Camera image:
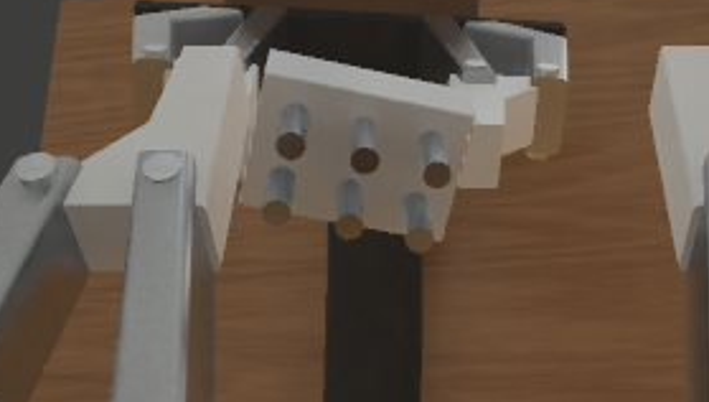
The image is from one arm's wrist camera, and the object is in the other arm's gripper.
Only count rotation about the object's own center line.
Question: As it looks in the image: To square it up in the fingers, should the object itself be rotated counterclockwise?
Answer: Yes
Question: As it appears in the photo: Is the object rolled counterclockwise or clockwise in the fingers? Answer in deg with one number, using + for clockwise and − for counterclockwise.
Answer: 10
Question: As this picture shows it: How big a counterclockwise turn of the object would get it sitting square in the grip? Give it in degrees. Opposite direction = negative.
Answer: 10
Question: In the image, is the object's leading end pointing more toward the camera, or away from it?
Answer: Toward
